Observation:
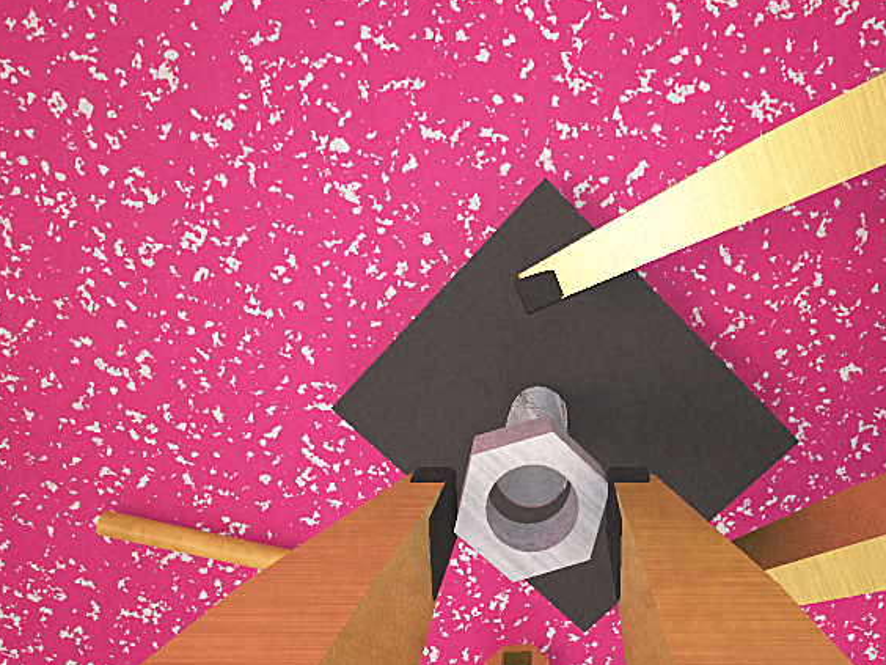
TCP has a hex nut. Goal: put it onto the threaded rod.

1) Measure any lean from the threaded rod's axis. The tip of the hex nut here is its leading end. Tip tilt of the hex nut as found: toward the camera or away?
As found, the tip is tilted 2.3° away from the camera.

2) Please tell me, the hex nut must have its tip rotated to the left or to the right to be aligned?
To the right.

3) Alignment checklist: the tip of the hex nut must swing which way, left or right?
right

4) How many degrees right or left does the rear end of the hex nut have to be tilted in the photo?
4.8° left.
